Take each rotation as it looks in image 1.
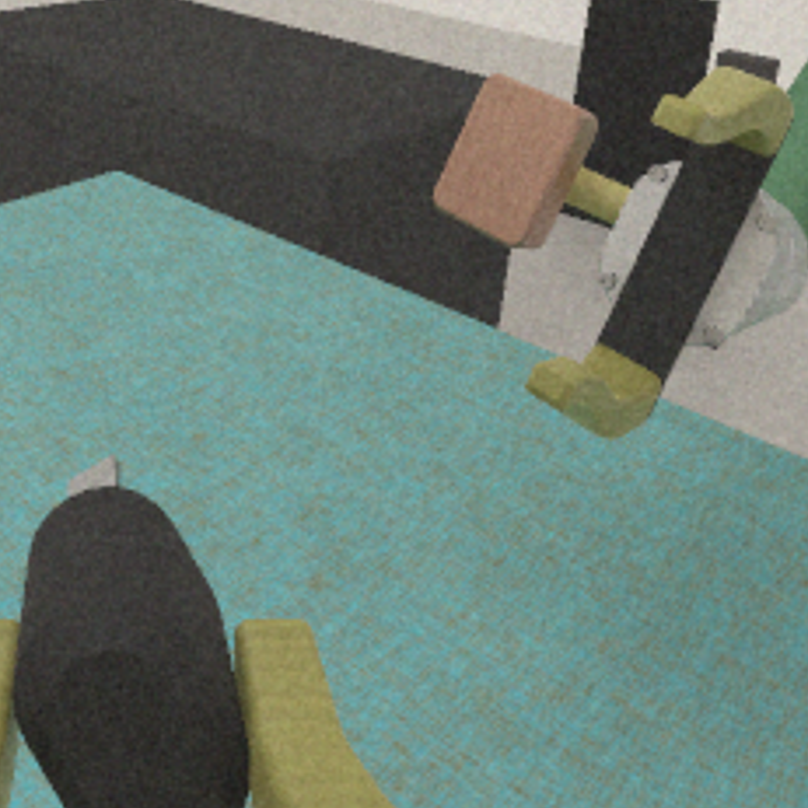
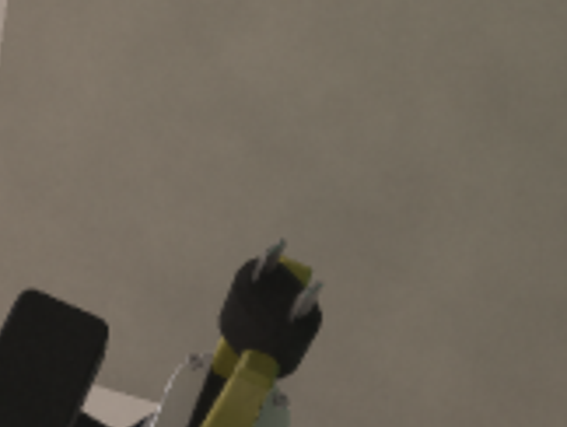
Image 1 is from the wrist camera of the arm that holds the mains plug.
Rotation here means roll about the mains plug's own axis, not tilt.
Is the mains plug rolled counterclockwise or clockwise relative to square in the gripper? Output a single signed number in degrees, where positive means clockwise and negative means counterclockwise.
-30.2
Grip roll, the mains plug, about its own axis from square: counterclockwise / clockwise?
Counterclockwise
